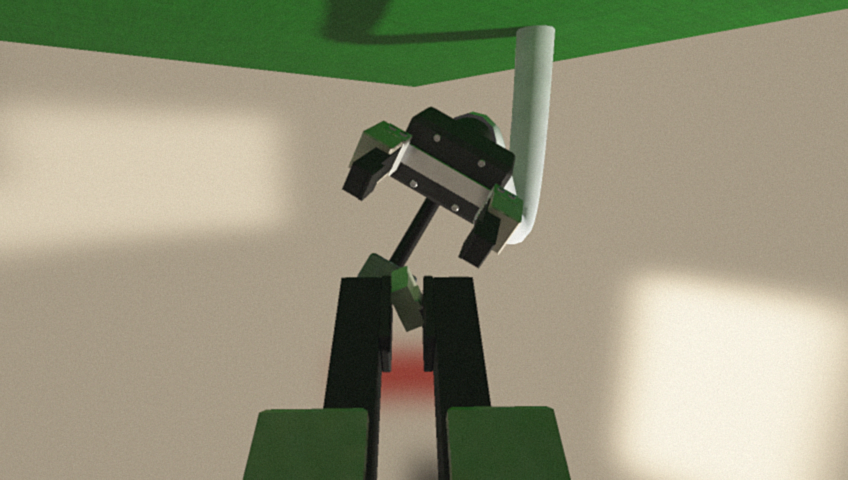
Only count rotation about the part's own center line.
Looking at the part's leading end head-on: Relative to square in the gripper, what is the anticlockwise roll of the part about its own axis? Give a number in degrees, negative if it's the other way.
-23
